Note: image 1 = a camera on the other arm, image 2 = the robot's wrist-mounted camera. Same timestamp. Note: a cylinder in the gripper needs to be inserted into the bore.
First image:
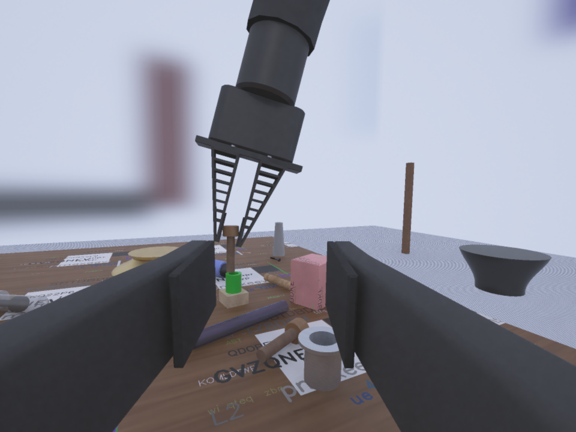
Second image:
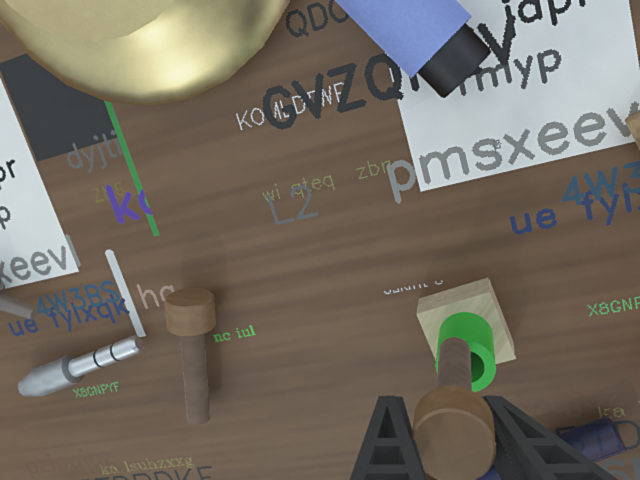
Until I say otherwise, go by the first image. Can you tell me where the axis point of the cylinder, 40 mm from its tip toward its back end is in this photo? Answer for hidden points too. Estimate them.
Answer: [230, 230]
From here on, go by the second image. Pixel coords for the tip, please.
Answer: [454, 351]
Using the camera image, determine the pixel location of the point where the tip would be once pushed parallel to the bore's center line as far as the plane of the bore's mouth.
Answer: [454, 350]
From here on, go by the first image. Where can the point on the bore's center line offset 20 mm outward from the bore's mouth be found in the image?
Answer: [233, 252]
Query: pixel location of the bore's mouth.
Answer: [233, 273]
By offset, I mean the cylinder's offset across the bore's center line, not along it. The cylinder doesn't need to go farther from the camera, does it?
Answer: No, it doesn't.
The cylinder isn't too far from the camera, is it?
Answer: Yes, it is.
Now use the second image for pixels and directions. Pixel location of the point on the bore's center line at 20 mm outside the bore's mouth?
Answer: [465, 411]
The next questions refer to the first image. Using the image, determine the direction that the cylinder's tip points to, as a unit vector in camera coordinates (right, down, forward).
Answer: [-0.01, 1.00, 0.01]
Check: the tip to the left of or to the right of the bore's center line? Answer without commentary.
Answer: Left
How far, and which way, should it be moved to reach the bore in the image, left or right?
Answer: 3 mm right
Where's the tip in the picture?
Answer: [230, 271]
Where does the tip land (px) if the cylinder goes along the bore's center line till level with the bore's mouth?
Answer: [230, 272]
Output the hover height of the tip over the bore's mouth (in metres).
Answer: 0.000 m
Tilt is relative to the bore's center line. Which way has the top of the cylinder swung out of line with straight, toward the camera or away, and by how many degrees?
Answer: Away from the camera, 5°
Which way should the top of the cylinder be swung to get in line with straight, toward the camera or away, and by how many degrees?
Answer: Toward the camera, 5°
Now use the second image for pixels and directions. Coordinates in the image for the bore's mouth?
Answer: [465, 366]
